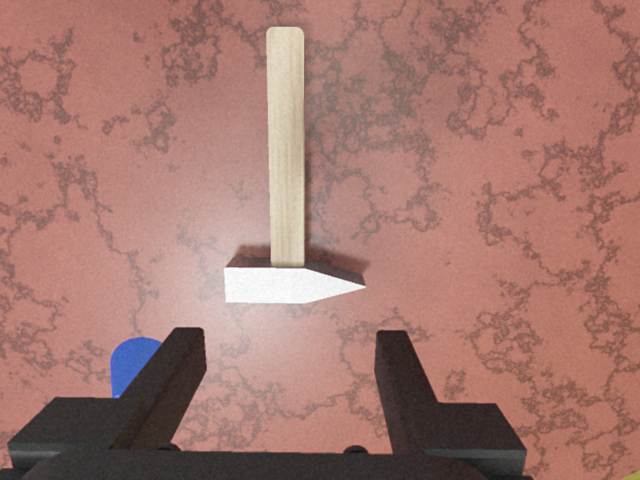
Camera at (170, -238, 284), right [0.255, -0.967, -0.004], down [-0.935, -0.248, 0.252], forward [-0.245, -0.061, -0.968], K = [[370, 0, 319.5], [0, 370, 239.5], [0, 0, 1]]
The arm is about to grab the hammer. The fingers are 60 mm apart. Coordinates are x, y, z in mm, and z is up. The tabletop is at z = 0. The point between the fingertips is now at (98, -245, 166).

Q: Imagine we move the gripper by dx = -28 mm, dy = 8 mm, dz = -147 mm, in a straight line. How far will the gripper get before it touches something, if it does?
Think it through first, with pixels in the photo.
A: Path of the gripper's tip: (290, 350) to (287, 274)
Height above the table: 166 mm to 18 mm
After 143 mm, a finger hits the hammer at (233, 284).
Answer: About 143 mm

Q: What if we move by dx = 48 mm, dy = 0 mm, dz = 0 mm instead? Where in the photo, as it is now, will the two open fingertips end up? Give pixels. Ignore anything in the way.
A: (233, 222) and (417, 224)

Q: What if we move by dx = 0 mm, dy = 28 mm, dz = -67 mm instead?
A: (192, 268) and (306, 270)

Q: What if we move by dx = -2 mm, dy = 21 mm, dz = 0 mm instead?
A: (147, 340) and (316, 343)

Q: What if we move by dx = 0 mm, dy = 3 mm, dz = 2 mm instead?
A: (195, 349) and (366, 352)

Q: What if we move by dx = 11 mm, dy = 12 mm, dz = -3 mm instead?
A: (182, 310) and (351, 313)

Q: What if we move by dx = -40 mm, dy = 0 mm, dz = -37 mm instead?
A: (214, 380) and (339, 381)
